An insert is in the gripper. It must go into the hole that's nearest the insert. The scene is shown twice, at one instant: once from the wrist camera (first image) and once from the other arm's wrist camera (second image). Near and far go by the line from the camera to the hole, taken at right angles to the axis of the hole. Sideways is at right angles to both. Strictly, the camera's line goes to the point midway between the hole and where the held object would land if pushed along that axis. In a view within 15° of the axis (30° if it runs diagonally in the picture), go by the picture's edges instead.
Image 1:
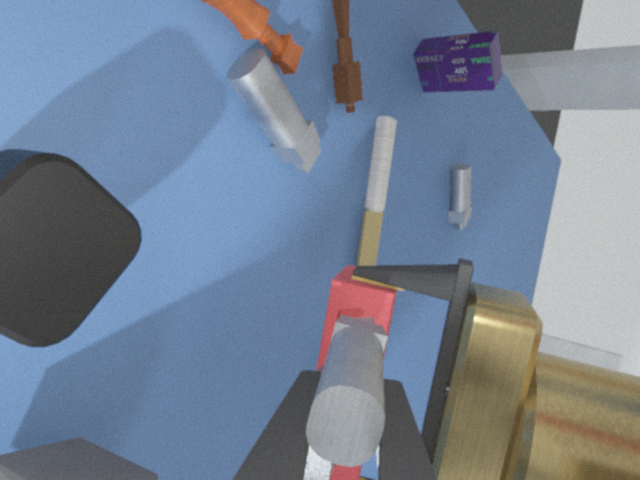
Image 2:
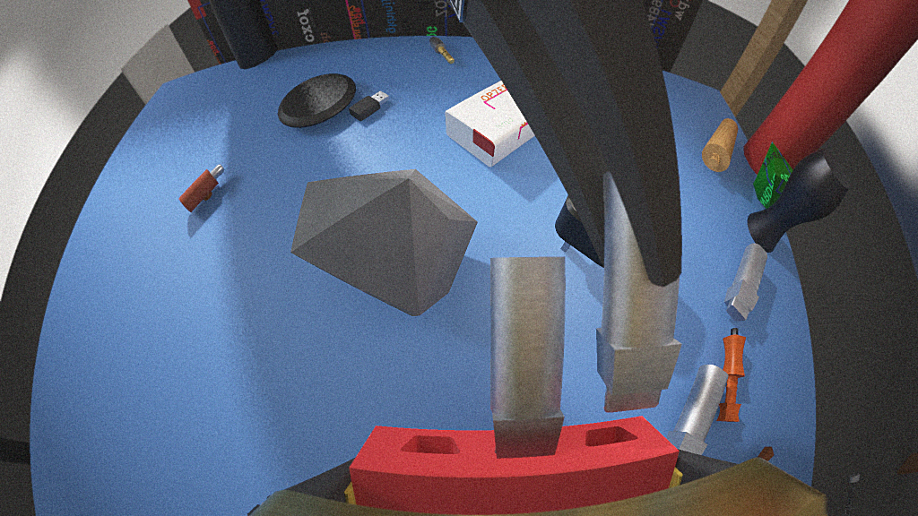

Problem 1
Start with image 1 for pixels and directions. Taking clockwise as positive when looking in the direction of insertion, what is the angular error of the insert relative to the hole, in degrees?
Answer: 4.4°
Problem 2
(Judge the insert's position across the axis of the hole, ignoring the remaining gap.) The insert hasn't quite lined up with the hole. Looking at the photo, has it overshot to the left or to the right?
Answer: It has overshot to the right.
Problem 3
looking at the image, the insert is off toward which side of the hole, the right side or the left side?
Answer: the right side
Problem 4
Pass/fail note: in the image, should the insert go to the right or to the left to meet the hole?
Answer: To the left
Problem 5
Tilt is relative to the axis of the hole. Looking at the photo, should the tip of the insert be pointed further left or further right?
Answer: It should be pointed further right.
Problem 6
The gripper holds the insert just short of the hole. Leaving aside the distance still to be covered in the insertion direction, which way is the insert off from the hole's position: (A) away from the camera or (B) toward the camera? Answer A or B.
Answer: B
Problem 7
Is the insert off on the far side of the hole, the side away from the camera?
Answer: No
